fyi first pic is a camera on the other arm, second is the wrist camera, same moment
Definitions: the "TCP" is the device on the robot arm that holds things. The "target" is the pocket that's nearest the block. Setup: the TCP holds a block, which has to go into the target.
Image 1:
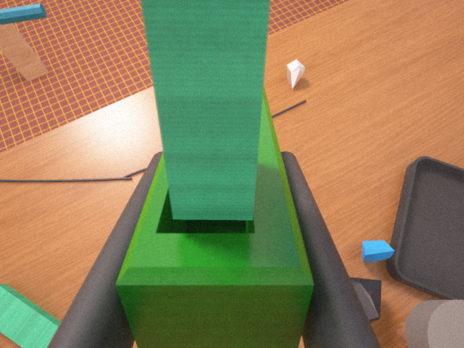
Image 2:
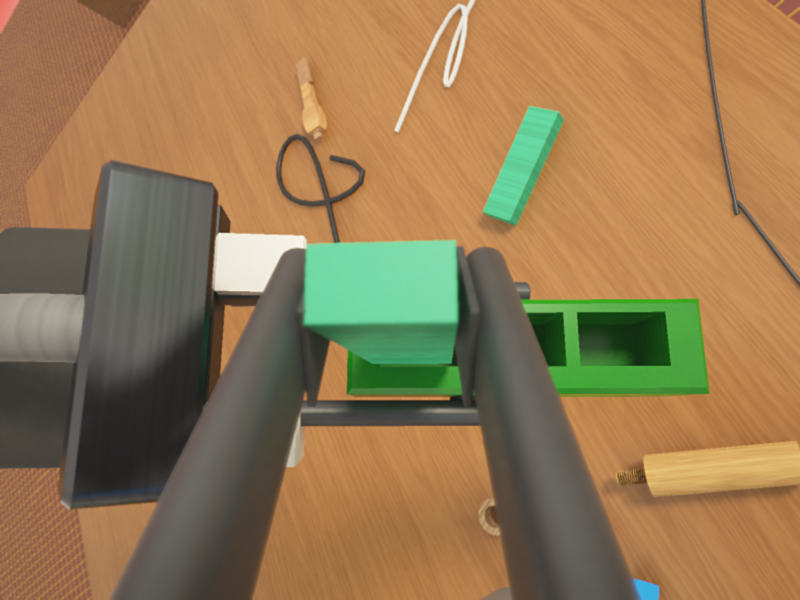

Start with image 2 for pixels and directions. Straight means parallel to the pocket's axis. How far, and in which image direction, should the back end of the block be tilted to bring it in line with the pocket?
3° to the right
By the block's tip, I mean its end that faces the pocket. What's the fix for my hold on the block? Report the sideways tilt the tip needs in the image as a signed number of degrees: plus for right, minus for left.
-3°
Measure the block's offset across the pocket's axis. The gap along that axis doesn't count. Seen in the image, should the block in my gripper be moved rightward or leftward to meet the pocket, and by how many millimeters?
Rightward, 2.0 mm
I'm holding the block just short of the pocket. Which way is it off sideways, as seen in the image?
Left.
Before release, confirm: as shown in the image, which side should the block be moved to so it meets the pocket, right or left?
Right
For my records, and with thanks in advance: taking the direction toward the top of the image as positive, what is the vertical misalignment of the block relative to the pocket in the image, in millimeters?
-1.4 mm
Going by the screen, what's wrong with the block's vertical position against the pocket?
It's low
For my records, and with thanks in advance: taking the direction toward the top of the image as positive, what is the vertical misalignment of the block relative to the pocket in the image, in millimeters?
-1.4 mm
